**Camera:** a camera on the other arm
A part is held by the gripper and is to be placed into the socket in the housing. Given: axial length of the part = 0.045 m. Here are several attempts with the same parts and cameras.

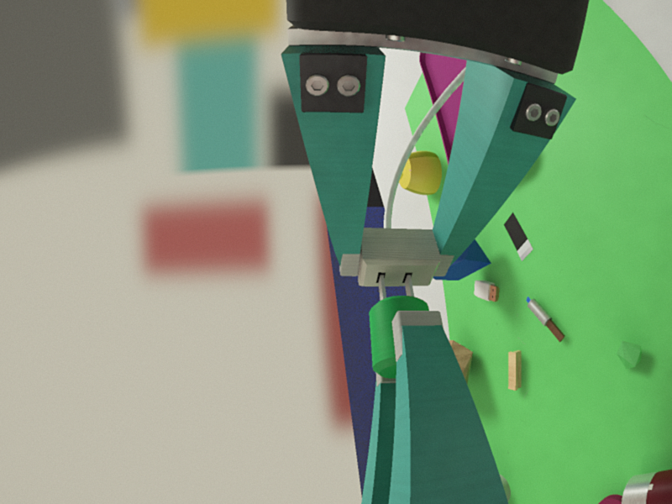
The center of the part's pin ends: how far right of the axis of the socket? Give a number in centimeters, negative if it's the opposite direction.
0.00
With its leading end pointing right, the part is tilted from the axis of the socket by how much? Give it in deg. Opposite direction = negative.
0
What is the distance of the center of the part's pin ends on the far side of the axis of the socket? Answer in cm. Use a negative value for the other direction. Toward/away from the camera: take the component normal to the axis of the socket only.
0.03
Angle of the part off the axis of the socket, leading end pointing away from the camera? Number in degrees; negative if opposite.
0
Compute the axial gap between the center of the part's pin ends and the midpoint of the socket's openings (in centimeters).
0.02 cm

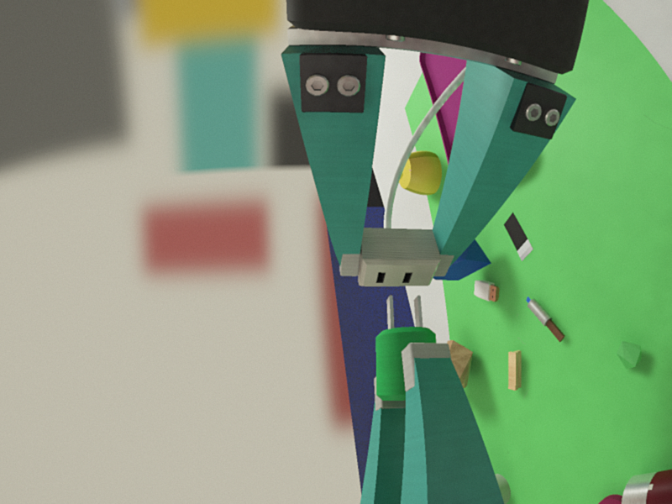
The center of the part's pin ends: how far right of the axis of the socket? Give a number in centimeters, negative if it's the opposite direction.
0.29
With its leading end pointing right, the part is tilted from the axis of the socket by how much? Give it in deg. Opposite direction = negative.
5
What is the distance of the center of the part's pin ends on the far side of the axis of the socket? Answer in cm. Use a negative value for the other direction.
0.13
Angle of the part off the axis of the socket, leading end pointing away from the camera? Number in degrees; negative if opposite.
-14
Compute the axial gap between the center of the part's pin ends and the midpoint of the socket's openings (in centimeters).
1.05 cm

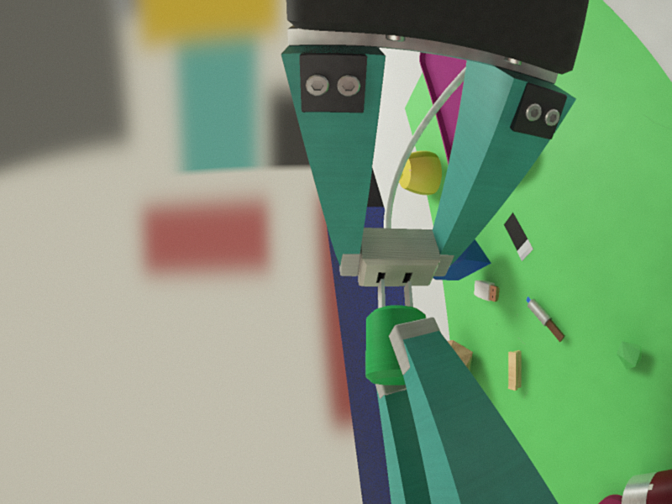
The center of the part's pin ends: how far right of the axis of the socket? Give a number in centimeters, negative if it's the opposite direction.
-0.03
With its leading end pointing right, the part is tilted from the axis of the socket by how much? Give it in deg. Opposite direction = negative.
4
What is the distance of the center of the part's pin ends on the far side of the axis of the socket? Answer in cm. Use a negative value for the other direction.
-0.04
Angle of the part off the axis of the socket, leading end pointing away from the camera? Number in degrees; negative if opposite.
-6
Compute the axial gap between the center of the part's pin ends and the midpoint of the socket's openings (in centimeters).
0.32 cm

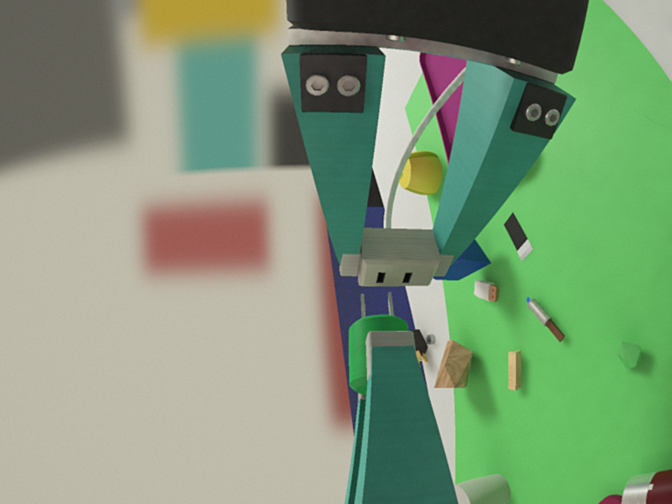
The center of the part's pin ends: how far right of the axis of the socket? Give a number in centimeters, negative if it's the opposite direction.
-0.95
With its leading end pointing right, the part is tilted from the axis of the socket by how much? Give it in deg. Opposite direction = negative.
1
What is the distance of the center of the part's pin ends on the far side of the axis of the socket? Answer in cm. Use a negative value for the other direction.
0.55
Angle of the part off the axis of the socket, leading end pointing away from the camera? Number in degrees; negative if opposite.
2
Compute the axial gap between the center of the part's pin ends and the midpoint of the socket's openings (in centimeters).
0.53 cm
